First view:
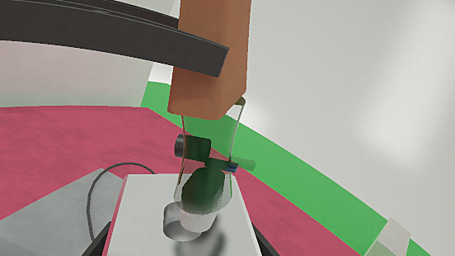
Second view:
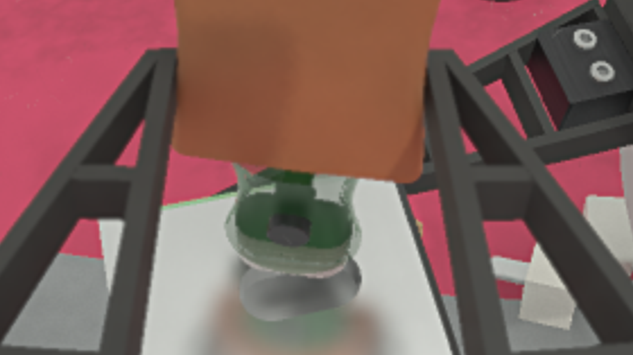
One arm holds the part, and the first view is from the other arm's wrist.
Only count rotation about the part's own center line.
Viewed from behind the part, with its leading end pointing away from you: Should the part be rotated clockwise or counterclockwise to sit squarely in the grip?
Counterclockwise

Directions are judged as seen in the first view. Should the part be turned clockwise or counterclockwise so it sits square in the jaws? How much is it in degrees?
Counterclockwise, 8 degrees

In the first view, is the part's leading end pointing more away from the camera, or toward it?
Away

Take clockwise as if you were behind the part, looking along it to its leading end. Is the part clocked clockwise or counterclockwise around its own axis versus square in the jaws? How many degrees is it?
Clockwise, 8 degrees
